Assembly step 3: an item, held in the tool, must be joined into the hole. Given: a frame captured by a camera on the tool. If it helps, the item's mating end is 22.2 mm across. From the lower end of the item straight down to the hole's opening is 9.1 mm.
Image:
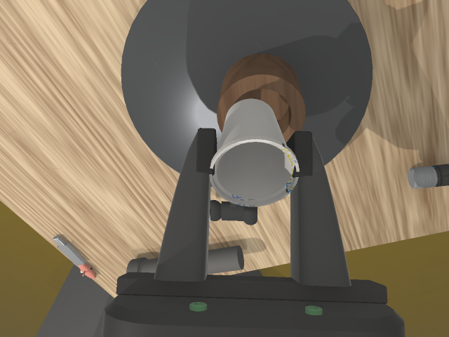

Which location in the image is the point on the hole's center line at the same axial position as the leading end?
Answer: [260, 127]
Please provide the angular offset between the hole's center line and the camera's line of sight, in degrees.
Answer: 29 deg
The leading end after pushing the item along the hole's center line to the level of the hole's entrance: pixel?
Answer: [250, 111]
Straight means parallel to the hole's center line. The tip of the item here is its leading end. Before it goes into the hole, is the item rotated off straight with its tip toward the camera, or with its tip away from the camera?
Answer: It's rotated with its tip toward the camera.
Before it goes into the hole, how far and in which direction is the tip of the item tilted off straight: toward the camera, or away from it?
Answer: 2° toward the camera
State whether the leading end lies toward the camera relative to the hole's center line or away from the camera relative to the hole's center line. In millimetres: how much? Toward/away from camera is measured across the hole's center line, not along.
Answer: toward, 3 mm
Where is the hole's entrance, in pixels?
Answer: [260, 117]
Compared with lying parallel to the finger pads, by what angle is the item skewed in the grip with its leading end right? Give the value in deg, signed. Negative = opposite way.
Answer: 0
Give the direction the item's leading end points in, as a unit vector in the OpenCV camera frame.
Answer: [0.03, -0.65, 0.76]
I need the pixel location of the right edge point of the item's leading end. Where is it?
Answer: [275, 120]
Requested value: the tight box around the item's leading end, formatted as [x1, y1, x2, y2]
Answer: [225, 98, 275, 141]
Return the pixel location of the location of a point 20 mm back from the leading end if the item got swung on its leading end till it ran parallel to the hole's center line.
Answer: [249, 145]
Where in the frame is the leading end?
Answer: [250, 120]
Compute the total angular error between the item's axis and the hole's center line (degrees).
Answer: 4 deg
